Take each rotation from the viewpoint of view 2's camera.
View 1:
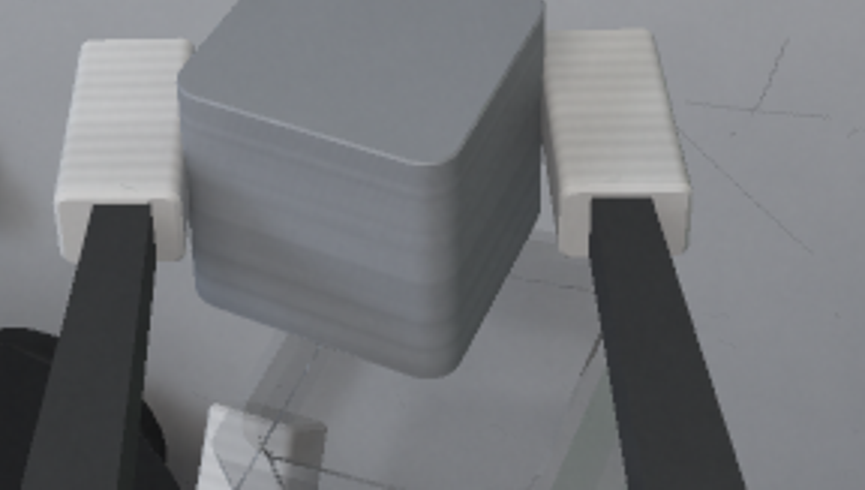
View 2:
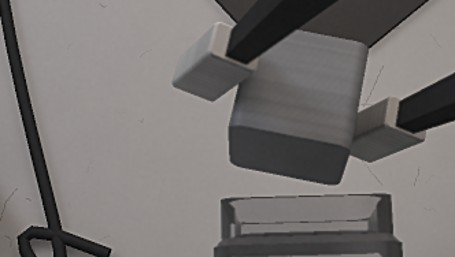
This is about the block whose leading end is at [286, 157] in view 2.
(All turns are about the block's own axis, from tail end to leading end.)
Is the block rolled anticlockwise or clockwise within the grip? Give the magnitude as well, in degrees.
25 degrees anticlockwise
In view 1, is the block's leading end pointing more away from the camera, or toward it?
Away
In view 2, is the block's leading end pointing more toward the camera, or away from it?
Toward
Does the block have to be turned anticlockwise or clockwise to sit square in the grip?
Clockwise
